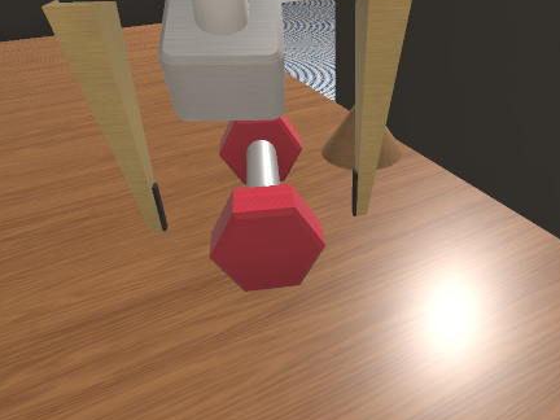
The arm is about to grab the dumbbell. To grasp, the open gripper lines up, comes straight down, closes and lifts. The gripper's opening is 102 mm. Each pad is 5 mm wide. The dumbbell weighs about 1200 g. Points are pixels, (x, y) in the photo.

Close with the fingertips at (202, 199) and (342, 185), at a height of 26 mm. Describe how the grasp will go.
It's held firmly, and lifts cleanly.
